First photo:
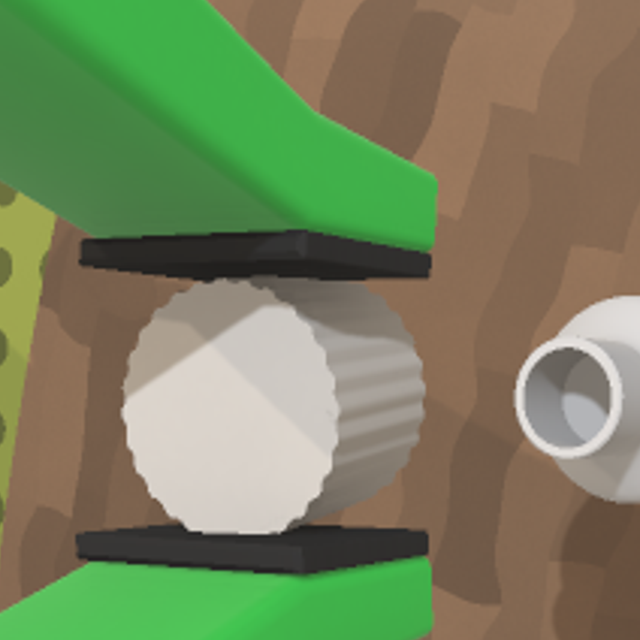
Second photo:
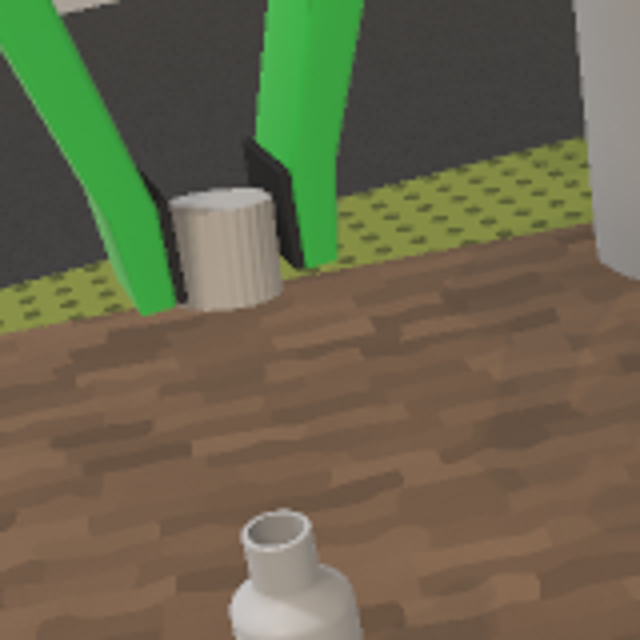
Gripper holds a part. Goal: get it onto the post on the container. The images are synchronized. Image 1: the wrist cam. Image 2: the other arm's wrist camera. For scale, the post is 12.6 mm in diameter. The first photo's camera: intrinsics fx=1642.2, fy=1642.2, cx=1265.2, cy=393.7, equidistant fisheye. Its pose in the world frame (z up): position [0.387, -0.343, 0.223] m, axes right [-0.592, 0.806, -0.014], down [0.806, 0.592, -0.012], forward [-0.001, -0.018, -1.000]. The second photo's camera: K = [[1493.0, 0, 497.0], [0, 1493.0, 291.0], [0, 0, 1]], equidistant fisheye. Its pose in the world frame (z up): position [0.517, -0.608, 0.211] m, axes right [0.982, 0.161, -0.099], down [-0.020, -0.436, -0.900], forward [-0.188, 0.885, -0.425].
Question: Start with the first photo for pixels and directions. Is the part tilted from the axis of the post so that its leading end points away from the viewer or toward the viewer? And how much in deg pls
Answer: Away, 8°
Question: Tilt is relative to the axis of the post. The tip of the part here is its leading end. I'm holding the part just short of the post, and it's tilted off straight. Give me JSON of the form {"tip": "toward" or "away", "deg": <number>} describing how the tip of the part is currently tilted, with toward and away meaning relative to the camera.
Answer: {"tip": "away", "deg": 8}
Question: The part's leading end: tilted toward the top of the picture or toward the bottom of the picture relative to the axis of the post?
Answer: Up
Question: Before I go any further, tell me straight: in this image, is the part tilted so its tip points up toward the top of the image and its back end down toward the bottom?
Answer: Yes
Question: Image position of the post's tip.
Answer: [566, 398]
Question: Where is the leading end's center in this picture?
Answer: [322, 391]
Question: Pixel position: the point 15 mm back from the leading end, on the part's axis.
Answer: [231, 410]
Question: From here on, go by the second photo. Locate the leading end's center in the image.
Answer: [228, 295]
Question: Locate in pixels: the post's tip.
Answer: [276, 529]
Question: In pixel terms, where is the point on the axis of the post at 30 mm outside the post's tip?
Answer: [245, 381]
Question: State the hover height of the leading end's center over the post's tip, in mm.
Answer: 46.1 mm
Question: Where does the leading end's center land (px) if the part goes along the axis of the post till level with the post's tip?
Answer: [275, 529]
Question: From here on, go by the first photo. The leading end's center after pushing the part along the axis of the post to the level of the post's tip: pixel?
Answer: [567, 397]
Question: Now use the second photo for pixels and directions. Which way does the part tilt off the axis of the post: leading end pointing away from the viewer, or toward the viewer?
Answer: Toward
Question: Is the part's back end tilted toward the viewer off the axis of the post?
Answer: No
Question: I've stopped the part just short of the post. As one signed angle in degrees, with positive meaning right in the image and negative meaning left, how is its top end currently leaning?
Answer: 4°
